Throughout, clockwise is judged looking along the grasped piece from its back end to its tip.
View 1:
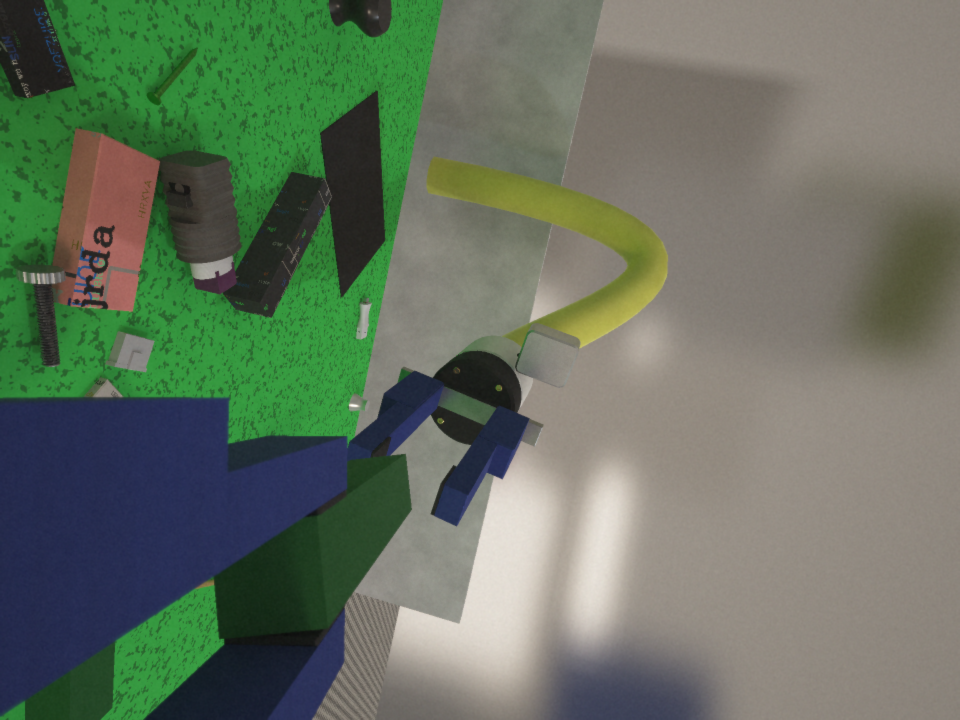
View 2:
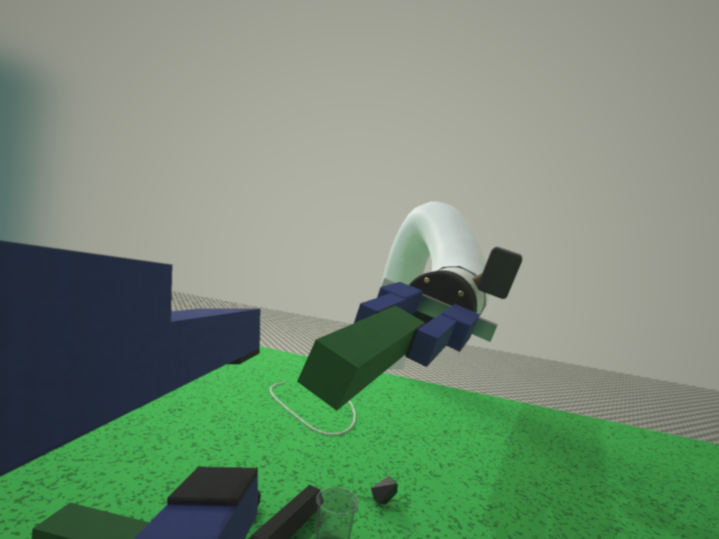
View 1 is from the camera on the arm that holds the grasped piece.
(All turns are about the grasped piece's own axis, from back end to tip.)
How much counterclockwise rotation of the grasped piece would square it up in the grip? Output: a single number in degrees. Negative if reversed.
-7
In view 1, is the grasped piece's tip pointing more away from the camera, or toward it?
Away
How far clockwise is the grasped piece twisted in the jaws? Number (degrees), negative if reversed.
-7
